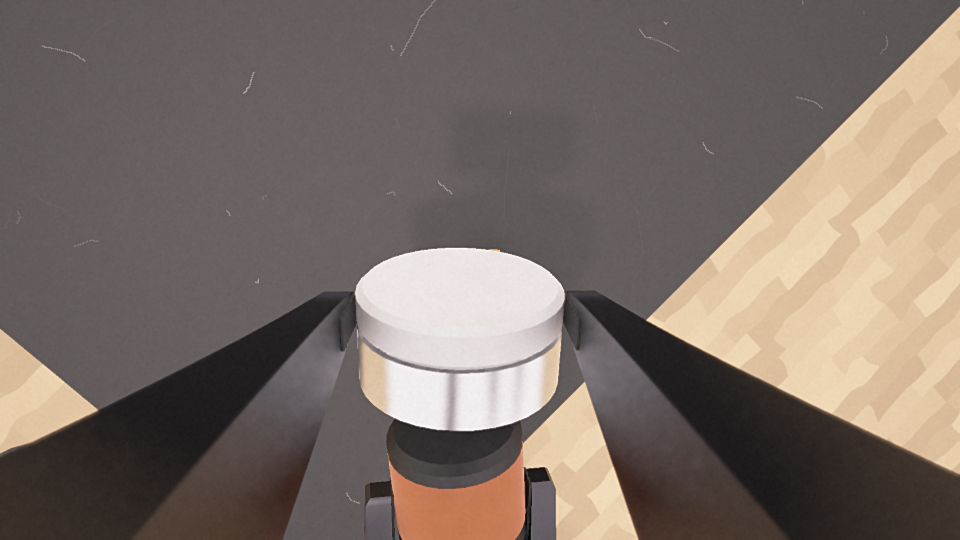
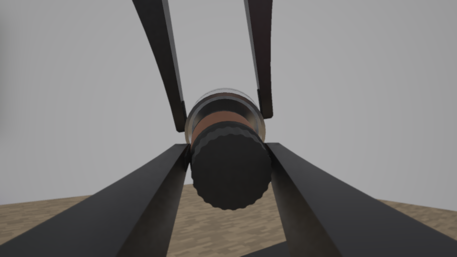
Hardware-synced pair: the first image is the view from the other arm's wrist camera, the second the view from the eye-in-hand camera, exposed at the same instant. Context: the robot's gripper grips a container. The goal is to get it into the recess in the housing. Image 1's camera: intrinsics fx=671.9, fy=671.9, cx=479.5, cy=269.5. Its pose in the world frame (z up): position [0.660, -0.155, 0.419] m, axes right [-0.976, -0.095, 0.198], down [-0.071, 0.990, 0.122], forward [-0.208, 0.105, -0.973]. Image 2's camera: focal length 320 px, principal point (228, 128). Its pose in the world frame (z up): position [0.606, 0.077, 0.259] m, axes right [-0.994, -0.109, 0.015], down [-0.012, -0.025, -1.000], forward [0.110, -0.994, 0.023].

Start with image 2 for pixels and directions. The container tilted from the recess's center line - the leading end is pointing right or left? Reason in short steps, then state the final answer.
Leading end at (223, 140)
30 mm back along its center line: (228, 158)
If it were straight, that would be at (222, 158)
The difference has a component of 5.6 px right
At about 2.18 px/mm, that's 5.6 / 2.18 = 2.6 mm
Its tail end leans asin(2.6 / 30) = 5° that way, so its leading end points left
=> Left
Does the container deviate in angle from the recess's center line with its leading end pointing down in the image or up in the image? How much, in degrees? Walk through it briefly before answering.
Leading end at (223, 140)
30 mm back along its center line: (228, 158)
If it were straight, that would be at (222, 158)
The difference has a component of 0.2 px up in the image
At about 2.07 px/mm, that's 0.2 / 2.07 = 0.1 mm
Its tail end leans asin(0.1 / 30) = 0° that way
=> 0°
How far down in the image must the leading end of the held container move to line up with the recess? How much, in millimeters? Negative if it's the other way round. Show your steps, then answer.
Leading end at (223, 140), recess at (225, 132)
Gap along the axis ≈ 15.8 mm
Pushed straight in, it lands at (223, 133)
Its miss has a component of 0.4 px down in the image
Scale that way ≈ 1.62 px/mm
Offset = 0.4 / 1.62 = 0.2 mm
=> -0.2
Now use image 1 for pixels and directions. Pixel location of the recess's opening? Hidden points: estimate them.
(459, 371)
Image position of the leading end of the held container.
(453, 424)
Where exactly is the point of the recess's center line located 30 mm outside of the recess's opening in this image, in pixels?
(457, 470)
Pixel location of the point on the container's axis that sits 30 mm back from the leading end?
(461, 516)
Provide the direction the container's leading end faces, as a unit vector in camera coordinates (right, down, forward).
[-0.06, -0.92, -0.39]
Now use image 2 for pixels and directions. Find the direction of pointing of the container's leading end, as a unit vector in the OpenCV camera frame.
[-0.09, -0.24, 0.97]
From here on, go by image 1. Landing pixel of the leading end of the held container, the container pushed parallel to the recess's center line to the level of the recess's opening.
(454, 371)
